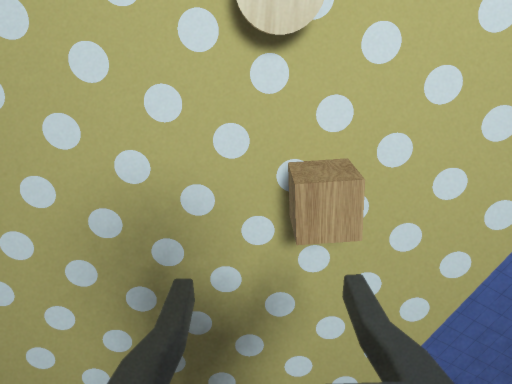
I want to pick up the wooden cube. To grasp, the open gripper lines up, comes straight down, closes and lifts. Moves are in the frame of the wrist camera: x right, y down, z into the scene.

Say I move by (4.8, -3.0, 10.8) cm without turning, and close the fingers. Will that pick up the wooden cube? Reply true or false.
true

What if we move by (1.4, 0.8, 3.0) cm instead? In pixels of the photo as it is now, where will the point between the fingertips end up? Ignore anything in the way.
(294, 290)

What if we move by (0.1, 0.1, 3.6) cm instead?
(268, 272)

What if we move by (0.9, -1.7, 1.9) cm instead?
(286, 242)

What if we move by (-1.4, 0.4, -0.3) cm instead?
(236, 300)

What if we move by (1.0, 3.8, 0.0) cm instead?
(290, 378)

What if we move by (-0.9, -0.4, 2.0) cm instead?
(249, 269)

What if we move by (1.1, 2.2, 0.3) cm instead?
(293, 336)

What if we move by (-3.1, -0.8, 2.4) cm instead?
(205, 260)
